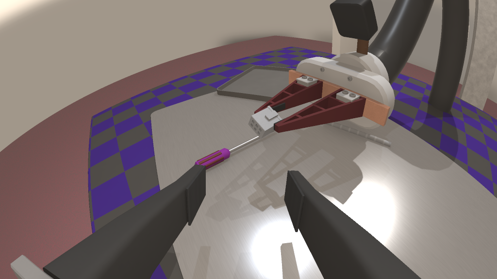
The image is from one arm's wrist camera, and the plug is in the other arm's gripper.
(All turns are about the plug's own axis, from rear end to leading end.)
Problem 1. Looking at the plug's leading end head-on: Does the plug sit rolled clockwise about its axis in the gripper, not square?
yes

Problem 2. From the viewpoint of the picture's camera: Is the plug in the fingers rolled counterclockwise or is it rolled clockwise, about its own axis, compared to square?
clockwise

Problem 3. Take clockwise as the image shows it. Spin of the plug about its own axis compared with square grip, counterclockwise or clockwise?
clockwise

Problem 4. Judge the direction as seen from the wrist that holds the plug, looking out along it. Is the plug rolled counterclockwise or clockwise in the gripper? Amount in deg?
counterclockwise, 28°

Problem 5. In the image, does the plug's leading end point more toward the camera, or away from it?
toward
